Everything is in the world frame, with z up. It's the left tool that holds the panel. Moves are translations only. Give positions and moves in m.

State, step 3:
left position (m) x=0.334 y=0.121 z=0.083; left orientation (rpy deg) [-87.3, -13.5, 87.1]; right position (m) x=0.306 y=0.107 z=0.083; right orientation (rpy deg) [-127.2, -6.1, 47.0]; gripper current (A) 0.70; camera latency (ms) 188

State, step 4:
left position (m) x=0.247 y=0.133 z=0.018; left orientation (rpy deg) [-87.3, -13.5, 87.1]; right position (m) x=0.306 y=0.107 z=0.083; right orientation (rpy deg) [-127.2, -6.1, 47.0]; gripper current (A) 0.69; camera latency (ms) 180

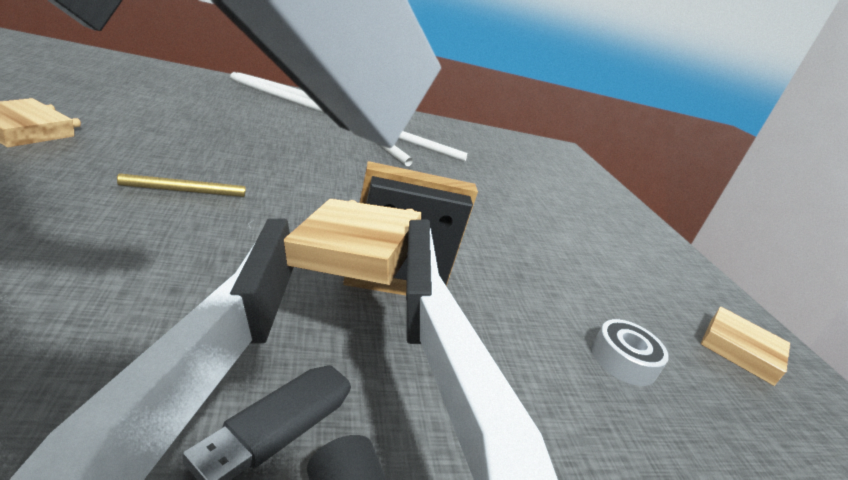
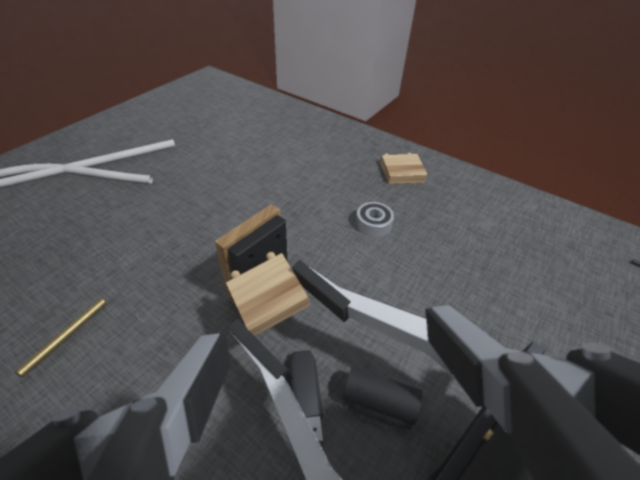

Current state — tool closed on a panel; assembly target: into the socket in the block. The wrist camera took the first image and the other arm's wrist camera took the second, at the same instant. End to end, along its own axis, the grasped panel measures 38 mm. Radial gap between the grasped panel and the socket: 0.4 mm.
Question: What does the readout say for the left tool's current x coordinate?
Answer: 0.247
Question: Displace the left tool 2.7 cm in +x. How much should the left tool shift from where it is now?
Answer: x=0.027 y=0.000 z=0.000
